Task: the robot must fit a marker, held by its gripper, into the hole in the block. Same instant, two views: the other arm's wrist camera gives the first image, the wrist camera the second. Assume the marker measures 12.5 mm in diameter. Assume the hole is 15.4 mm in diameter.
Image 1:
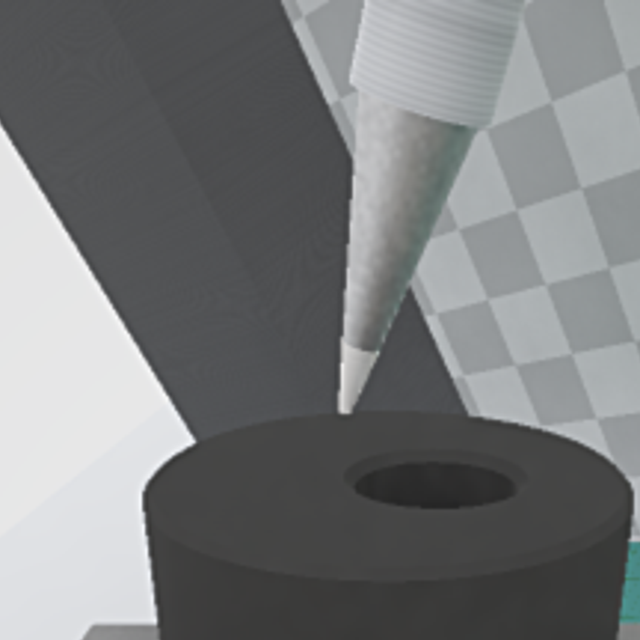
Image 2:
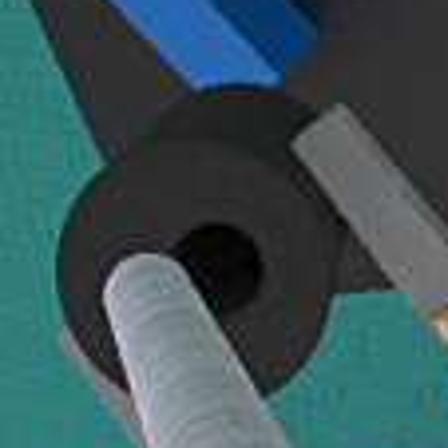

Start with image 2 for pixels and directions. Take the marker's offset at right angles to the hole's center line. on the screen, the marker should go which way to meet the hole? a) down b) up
a
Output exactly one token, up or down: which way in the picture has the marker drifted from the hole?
up
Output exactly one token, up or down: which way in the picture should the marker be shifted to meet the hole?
down
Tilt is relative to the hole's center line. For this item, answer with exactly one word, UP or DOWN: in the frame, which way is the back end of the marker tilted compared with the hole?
UP
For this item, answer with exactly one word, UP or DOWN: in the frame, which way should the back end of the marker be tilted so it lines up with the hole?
DOWN
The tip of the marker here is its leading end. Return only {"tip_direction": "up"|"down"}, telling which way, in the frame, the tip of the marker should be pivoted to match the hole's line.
{"tip_direction": "up"}
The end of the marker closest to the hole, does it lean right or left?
It leans left.
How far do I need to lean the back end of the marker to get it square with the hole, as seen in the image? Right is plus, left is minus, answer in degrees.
-16°
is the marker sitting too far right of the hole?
no
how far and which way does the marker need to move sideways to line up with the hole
13 mm right
